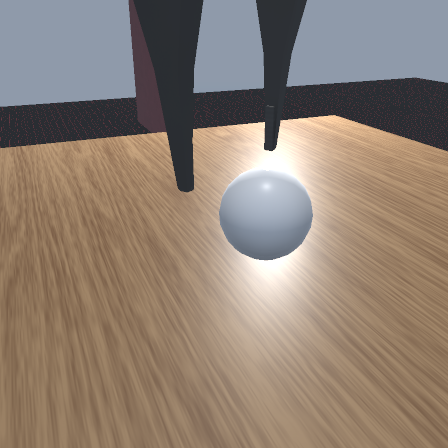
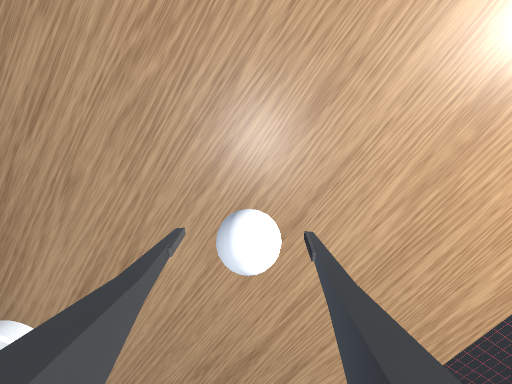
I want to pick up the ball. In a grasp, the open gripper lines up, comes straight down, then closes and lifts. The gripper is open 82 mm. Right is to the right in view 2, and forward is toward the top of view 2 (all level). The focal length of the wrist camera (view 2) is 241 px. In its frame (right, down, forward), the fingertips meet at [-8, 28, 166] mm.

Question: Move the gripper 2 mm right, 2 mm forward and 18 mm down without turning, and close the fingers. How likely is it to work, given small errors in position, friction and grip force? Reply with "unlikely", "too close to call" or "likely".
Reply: unlikely

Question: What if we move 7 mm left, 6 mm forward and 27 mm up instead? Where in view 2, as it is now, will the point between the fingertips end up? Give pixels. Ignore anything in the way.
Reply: [229, 245]

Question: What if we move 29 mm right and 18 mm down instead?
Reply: [284, 221]
